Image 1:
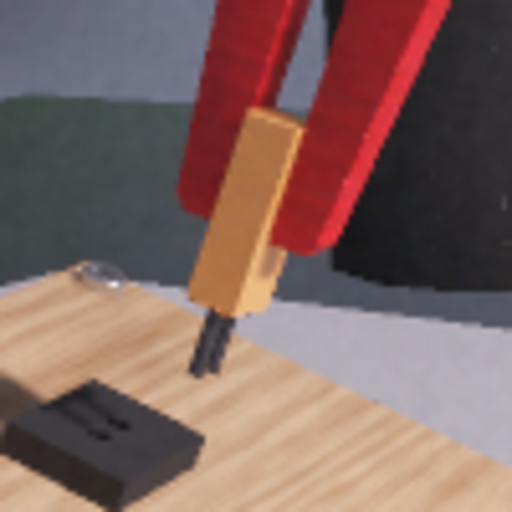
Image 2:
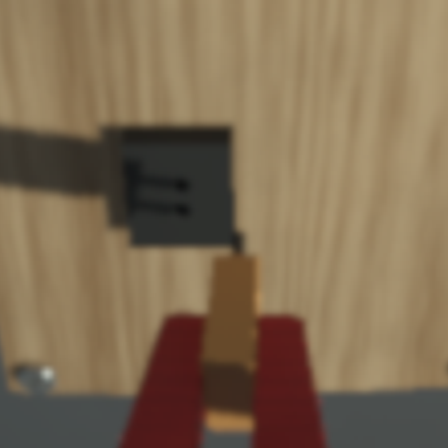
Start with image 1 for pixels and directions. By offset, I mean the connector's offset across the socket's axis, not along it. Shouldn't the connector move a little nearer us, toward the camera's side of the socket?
No
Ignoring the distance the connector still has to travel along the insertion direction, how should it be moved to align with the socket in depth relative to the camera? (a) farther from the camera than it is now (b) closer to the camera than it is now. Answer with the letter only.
a
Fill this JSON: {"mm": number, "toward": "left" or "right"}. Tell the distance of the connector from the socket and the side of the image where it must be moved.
{"mm": 8, "toward": "left"}
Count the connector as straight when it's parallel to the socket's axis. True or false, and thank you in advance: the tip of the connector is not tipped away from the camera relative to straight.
True
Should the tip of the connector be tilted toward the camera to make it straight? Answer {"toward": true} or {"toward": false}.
{"toward": false}
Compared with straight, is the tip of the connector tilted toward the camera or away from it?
The tip is tilted 11° toward the camera.
